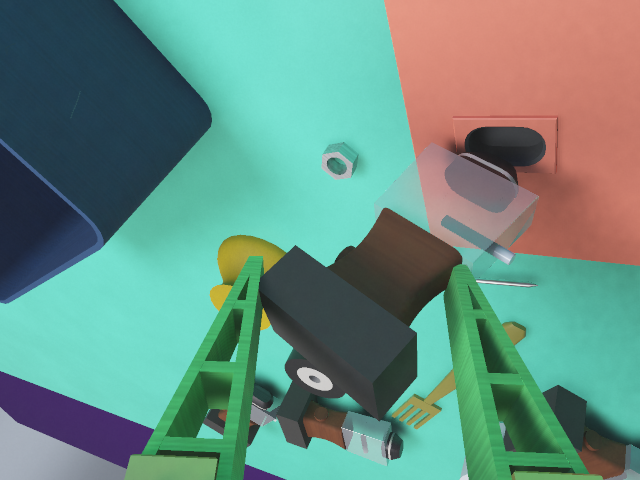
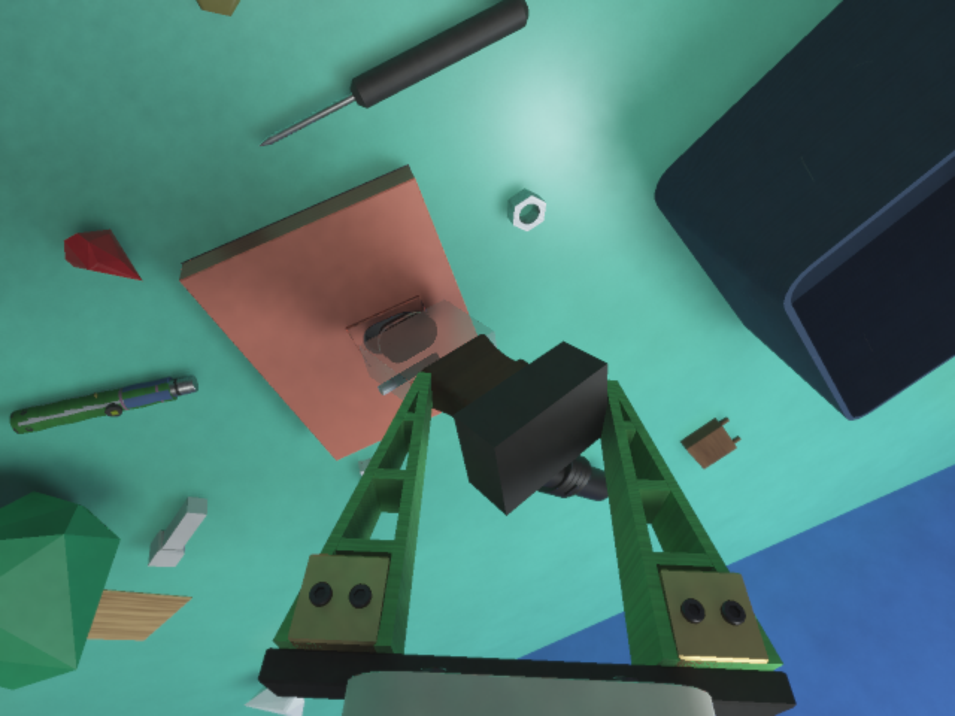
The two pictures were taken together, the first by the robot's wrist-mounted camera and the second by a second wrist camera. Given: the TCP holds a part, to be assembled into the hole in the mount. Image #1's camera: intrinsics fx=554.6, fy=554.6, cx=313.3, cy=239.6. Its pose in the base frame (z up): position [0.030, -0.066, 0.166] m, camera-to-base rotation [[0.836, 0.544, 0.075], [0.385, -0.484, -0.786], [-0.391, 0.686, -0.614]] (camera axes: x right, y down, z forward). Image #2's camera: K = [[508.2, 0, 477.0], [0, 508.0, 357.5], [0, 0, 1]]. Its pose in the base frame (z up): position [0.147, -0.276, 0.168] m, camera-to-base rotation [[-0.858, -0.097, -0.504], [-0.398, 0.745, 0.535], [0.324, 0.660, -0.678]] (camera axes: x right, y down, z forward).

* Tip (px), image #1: (495,166)
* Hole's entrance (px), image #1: (504,146)
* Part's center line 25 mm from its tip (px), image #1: (447,216)
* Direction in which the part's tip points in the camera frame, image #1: [0.69, -0.64, 0.34]
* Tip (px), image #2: (395,328)
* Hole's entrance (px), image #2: (393,333)
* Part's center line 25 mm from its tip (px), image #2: (434,354)
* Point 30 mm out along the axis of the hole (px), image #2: (409,383)
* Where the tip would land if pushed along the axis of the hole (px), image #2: (393,322)
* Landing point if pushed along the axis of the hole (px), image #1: (498,158)
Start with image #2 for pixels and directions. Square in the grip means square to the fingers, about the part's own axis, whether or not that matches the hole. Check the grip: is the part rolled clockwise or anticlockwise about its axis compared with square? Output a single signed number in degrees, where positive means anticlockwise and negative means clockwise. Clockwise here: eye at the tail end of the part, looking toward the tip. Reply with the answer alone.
13
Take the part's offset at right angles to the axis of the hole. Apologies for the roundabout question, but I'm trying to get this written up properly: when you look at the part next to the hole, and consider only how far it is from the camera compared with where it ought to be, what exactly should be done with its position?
Move it farther from the camera
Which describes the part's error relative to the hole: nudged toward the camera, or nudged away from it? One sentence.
It's nudged toward the camera.
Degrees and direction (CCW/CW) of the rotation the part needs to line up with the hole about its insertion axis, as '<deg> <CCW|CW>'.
11 CCW
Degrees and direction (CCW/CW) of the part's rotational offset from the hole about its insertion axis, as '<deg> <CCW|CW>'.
11 CW
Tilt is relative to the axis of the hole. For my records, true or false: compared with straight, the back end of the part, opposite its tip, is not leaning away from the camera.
True
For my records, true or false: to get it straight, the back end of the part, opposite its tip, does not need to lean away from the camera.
False
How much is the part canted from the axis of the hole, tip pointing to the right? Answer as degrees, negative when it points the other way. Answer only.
-23
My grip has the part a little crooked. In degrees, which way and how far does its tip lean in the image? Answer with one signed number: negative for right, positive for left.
23°
